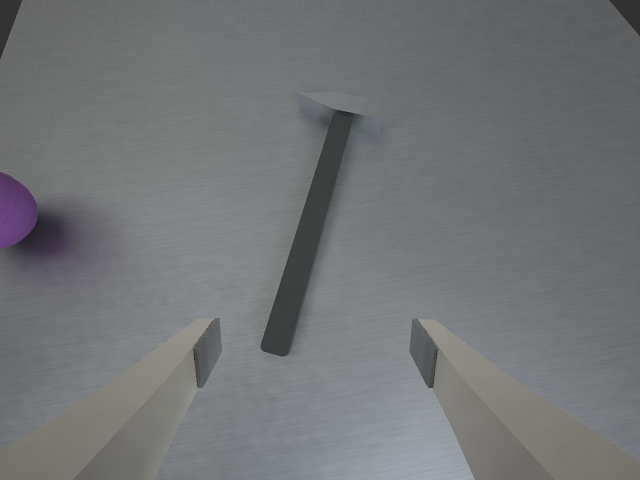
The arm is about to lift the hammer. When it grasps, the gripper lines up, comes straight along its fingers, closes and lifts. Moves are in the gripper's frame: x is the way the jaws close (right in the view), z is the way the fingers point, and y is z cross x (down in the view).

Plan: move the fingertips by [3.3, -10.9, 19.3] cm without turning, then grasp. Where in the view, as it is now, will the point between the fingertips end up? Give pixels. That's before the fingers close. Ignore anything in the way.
[351, 117]

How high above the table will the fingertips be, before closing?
1.3 cm

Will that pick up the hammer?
Yes

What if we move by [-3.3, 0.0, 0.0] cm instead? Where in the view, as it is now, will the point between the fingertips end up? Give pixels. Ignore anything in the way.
[228, 334]

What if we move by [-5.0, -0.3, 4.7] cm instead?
[221, 279]
